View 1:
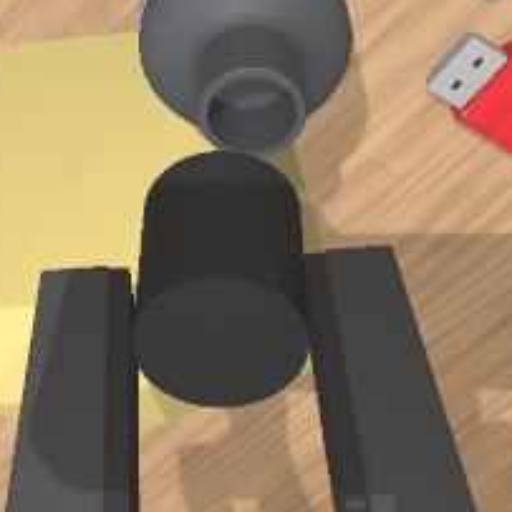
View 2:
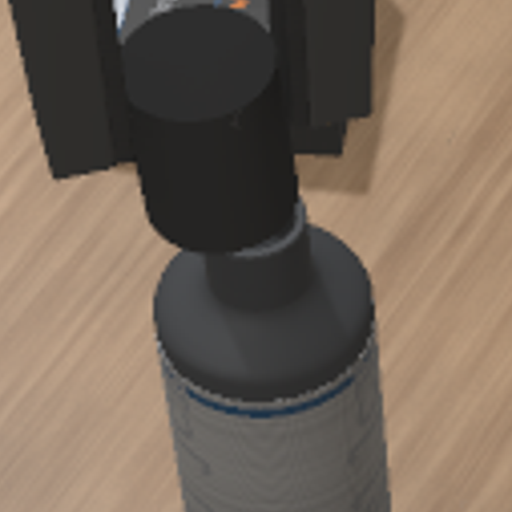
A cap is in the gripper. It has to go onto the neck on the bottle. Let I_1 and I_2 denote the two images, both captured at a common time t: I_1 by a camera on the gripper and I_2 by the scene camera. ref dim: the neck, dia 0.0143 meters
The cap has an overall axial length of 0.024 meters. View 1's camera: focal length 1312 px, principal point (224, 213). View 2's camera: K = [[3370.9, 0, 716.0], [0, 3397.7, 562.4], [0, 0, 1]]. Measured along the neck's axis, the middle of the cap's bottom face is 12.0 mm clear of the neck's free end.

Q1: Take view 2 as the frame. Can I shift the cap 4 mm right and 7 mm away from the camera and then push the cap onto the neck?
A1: No. Swing the cap's tail end 2° right, pivoting on its leading end. Then make that move, and slide it straight on.
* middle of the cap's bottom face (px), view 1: (222, 213)
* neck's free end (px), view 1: (252, 115)
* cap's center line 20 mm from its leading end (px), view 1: (220, 320)
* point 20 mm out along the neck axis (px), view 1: (260, 210)
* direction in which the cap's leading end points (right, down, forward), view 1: [0.01, -0.61, 0.80]
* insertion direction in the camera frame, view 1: [-0.03, -0.62, 0.79]
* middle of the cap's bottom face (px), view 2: (222, 197)
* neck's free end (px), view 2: (252, 216)
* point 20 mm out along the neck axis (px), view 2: (239, 110)
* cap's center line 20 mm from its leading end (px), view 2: (200, 86)
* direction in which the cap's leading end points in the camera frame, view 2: [0.01, 0.59, 0.81]
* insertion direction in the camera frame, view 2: [-0.03, 0.59, 0.81]
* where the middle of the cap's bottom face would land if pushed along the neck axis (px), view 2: (230, 260)
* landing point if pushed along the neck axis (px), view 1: (219, 158)

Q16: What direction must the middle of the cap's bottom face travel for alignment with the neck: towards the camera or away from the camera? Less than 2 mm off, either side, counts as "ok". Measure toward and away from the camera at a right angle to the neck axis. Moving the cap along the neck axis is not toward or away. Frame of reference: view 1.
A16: towards

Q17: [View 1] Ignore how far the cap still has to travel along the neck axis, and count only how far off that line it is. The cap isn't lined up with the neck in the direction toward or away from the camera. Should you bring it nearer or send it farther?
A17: Nearer
